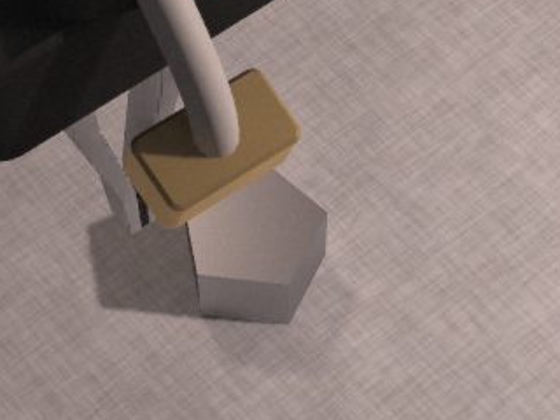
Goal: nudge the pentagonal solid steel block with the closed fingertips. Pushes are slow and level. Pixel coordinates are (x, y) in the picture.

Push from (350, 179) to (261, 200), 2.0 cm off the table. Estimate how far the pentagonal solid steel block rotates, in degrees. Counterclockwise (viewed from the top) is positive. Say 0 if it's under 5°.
19
